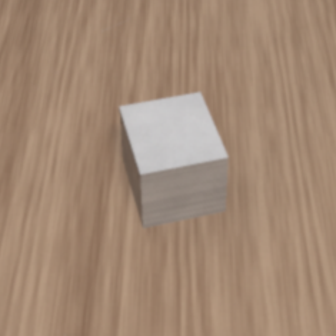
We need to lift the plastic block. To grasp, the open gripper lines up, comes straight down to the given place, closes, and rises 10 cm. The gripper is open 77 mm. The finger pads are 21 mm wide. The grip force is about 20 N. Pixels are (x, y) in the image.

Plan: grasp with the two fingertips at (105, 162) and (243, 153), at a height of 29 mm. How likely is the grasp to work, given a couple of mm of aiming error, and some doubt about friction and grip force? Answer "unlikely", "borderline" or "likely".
likely
